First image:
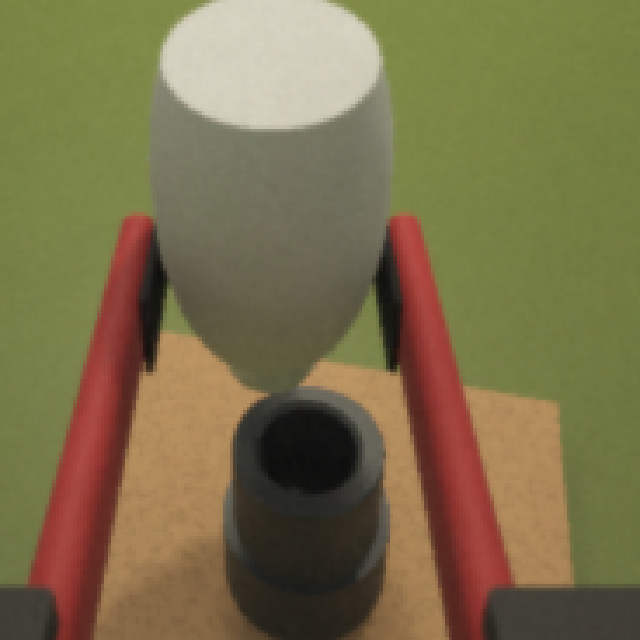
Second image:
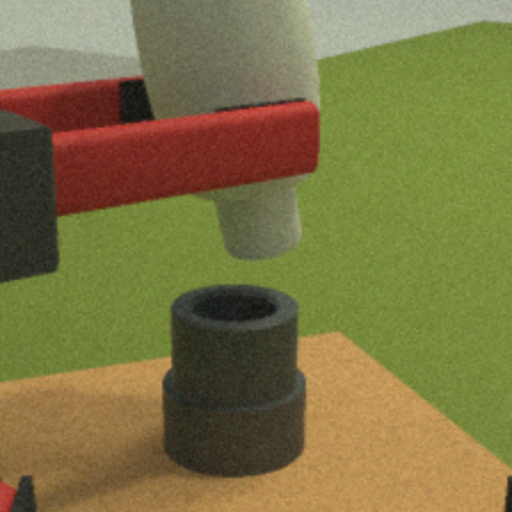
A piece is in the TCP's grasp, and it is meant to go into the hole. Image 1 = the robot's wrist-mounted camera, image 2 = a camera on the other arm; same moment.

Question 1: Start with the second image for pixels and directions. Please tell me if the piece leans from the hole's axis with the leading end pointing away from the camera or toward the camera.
away

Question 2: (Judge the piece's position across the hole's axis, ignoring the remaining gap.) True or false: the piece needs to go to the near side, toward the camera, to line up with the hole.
True

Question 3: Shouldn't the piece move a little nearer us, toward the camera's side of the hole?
Yes

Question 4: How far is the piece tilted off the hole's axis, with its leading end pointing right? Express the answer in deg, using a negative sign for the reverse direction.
10

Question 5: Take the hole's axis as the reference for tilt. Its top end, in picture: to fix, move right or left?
right
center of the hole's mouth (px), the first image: [308, 445]
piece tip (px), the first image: [270, 351]
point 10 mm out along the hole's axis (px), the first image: [309, 404]
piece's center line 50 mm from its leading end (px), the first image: [270, 158]
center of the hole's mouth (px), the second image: [234, 304]
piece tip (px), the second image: [263, 243]
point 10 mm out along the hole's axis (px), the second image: [234, 259]
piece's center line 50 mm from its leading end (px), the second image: [220, 14]
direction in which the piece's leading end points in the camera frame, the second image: [0.17, 0.87, 0.46]
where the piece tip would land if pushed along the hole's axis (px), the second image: [263, 285]
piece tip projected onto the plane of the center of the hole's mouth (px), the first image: [270, 390]

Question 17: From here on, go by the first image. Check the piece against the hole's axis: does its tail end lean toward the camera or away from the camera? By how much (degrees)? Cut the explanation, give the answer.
toward, 13°

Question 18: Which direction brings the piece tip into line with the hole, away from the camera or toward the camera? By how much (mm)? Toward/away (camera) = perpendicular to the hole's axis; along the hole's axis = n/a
toward, 11.7 mm

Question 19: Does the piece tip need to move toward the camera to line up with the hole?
yes
